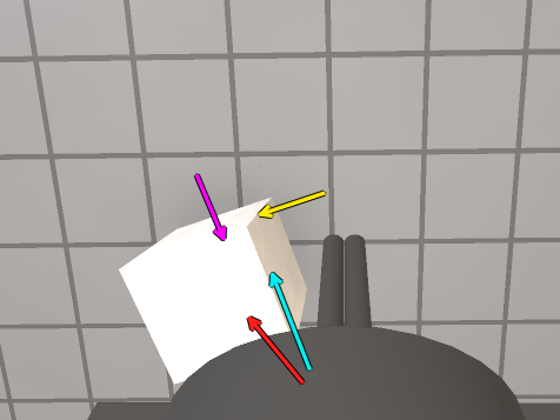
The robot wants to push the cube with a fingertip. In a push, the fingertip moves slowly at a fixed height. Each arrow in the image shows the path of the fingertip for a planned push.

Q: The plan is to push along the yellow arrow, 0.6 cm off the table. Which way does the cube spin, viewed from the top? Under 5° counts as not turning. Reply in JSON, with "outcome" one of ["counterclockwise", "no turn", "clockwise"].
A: {"outcome": "counterclockwise"}
